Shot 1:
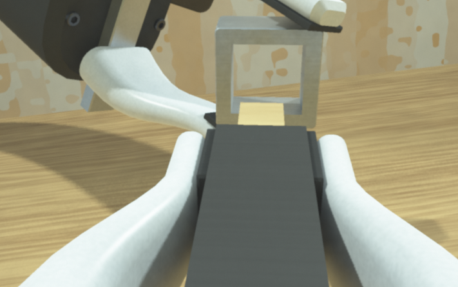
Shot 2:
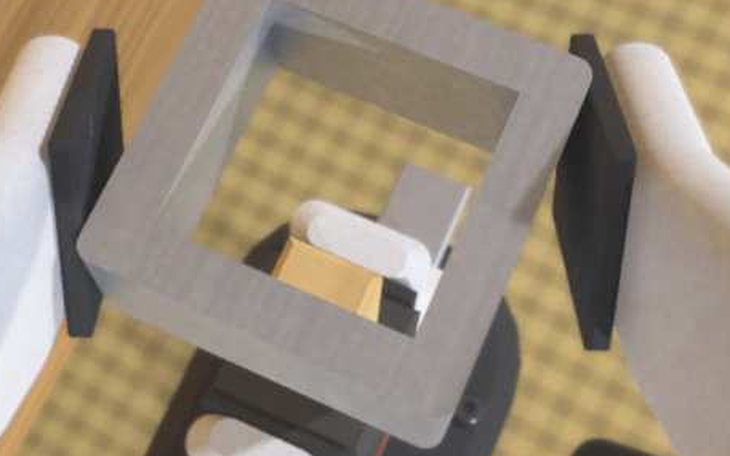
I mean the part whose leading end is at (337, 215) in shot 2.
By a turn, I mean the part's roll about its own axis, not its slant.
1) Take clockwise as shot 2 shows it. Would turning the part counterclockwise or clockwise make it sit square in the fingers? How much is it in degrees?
counterclockwise, 23 degrees
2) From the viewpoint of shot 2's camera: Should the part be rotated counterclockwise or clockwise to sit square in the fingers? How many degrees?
counterclockwise, 23 degrees
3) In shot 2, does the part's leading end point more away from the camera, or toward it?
away
